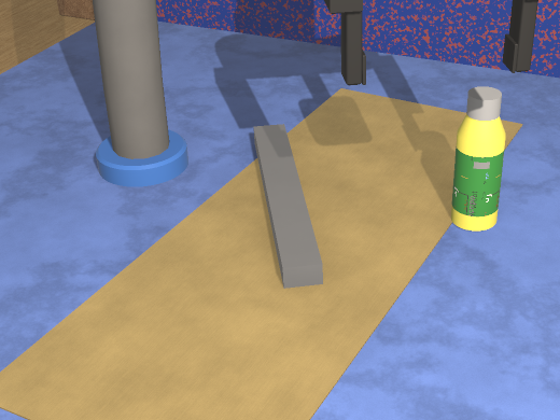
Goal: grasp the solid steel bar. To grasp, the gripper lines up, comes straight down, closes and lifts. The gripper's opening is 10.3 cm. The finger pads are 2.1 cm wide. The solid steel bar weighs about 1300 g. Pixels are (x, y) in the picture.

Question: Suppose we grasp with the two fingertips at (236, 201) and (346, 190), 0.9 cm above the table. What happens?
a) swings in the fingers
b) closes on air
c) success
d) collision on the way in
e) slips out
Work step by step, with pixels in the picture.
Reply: Way in: clear.
The fingers overlap it by 1.1 cm from their tips.
Width at the pads: 3.1 cm
Once gripped, the pads press on it head-on.
Weight: about 1300 g
Center of mass: (284, 195), 0.1 cm horizontally from the middle of where it's gripped
The pads can hold that.
Answer: c
